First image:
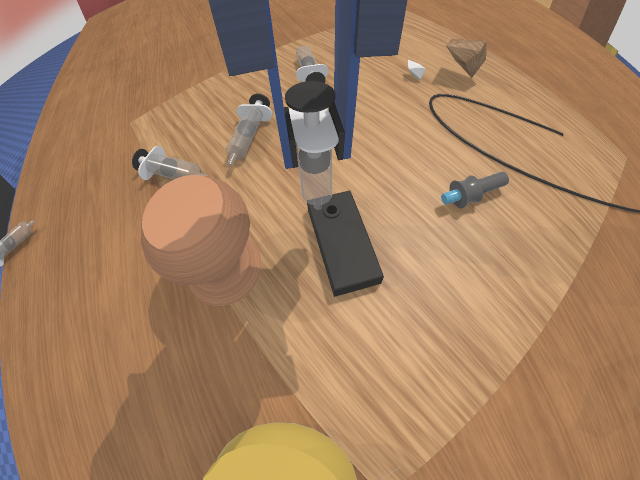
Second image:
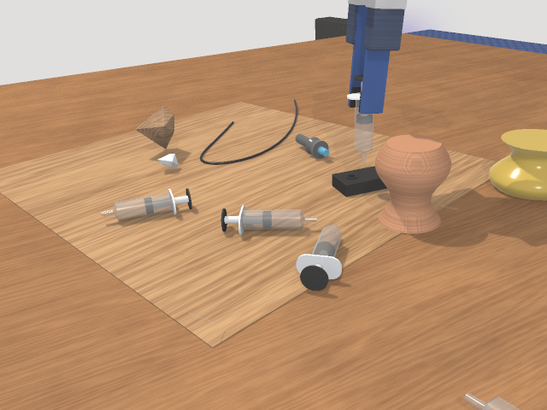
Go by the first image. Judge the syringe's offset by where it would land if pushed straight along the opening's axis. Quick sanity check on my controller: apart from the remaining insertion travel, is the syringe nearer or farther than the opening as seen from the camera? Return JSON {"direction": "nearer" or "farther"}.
{"direction": "nearer"}

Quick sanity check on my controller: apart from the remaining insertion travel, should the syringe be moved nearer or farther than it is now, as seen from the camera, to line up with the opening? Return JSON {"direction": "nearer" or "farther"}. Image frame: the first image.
{"direction": "farther"}

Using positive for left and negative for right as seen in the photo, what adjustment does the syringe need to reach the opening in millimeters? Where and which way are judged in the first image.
-8 mm

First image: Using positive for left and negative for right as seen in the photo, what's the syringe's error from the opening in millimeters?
+8 mm
